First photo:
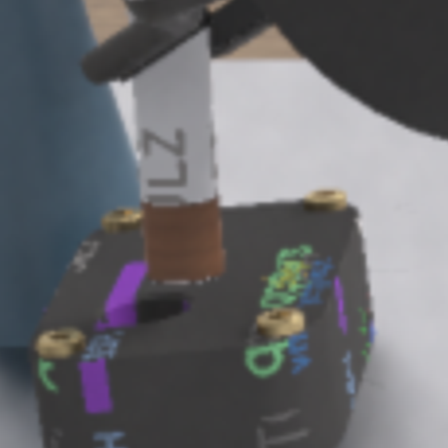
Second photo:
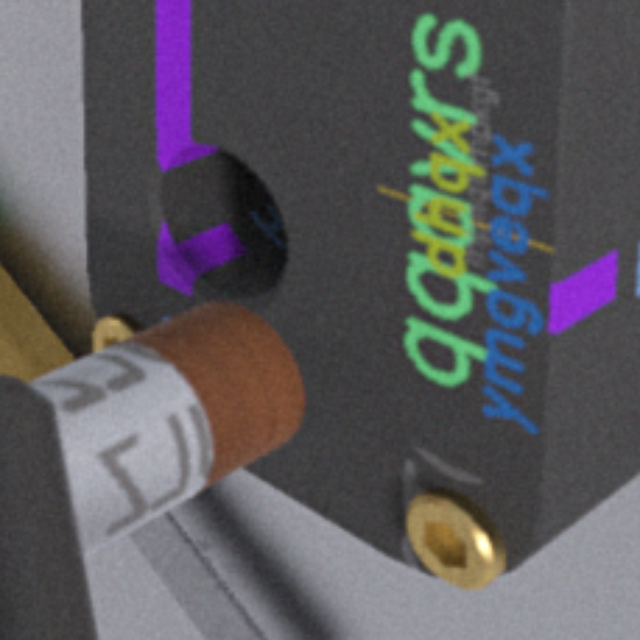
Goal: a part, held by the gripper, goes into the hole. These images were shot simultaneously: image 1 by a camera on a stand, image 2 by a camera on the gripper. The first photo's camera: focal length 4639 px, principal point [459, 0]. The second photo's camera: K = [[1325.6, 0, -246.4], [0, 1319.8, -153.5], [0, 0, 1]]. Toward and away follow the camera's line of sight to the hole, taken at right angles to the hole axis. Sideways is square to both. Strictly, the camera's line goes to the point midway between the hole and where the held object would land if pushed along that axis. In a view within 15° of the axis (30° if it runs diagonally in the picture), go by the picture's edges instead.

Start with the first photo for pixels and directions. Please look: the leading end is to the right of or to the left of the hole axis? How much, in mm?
6.1 mm right
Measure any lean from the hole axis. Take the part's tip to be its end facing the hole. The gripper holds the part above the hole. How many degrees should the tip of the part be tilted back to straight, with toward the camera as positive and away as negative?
-3.4°
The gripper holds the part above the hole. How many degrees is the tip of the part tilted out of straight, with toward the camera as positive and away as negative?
+3.4°
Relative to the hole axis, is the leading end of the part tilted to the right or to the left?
left
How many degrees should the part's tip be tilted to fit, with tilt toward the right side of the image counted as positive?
4.1°
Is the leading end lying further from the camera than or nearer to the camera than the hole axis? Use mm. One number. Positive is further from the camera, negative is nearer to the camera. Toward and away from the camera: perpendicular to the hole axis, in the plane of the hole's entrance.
-8.2
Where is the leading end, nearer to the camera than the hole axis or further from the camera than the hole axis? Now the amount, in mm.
8.2 mm nearer
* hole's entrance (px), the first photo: [144, 308]
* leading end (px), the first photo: [185, 275]
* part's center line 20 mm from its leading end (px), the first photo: [175, 129]
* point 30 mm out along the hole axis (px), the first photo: [113, 96]
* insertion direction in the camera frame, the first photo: [0.12, 0.96, 0.23]
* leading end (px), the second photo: [242, 372]
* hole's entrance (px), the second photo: [215, 223]
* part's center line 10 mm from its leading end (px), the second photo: [155, 416]
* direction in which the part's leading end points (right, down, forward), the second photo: [0.82, -0.08, 0.57]
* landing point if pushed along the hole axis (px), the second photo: [295, 344]
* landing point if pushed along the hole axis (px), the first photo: [191, 319]
